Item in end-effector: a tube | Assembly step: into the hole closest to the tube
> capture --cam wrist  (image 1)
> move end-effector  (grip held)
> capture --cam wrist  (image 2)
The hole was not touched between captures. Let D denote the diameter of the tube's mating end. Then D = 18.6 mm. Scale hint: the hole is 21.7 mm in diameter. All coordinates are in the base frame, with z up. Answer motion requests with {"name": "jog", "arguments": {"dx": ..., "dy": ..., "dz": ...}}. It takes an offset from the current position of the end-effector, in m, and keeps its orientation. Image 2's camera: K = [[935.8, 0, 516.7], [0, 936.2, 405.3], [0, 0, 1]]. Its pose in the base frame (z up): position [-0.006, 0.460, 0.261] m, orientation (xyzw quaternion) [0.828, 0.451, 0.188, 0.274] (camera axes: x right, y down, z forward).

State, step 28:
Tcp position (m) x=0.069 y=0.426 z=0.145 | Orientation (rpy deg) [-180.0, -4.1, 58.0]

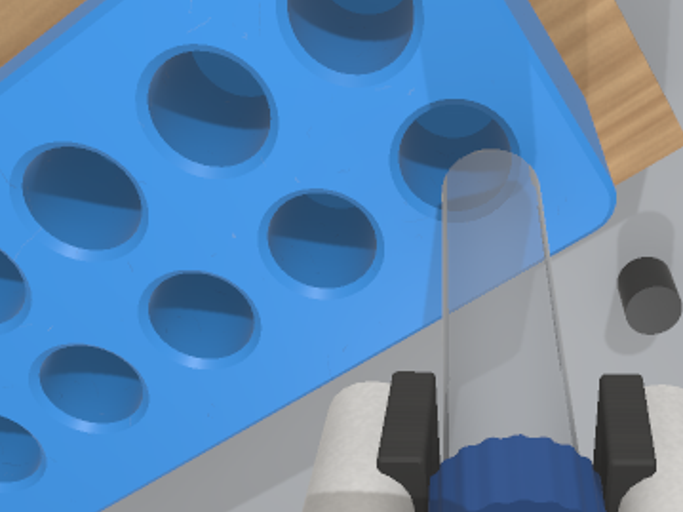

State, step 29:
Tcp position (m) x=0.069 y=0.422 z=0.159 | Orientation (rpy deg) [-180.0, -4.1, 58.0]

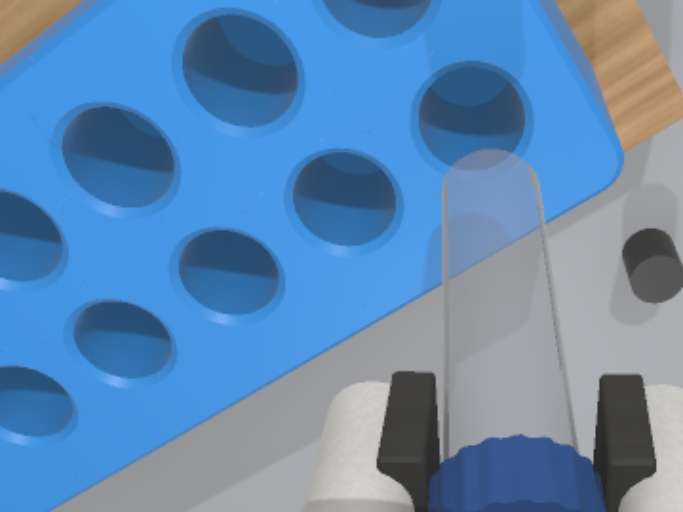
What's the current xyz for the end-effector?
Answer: x=0.069 y=0.422 z=0.159
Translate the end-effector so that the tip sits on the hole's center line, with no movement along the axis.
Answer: {"name": "jog", "arguments": {"dx": -0.006, "dy": 0.000, "dz": 0.000}}
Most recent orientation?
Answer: [-180.0, -4.1, 58.0]
